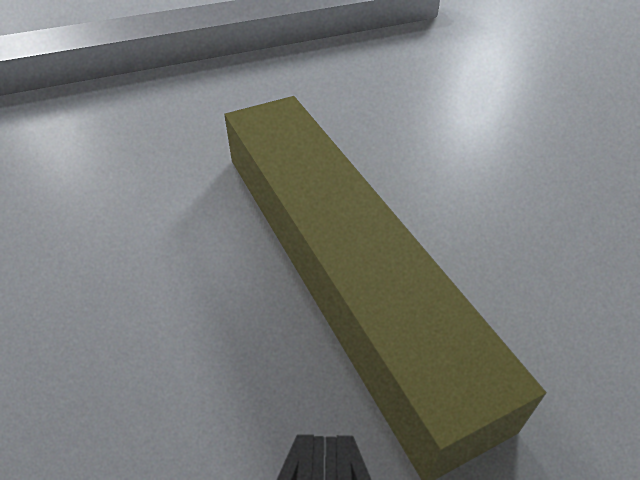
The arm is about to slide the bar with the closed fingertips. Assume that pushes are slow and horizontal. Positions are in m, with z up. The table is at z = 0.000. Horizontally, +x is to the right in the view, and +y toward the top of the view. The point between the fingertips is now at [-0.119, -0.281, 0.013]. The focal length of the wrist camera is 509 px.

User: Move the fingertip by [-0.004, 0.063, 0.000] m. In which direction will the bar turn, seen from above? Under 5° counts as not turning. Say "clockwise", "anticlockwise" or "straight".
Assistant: straight

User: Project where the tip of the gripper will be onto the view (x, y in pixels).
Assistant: [308, 222]

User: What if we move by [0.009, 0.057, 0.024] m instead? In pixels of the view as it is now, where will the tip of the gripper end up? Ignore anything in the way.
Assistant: [363, 171]

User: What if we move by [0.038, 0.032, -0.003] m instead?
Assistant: [478, 321]
